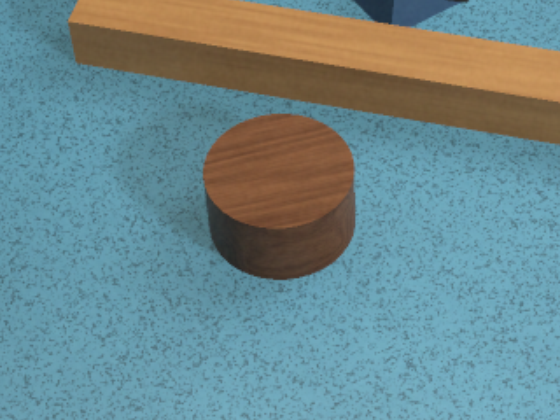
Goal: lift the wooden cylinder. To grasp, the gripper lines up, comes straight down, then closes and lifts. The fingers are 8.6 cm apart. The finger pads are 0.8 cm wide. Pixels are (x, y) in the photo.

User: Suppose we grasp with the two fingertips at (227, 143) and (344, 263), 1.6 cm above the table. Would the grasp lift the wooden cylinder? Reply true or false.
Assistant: true
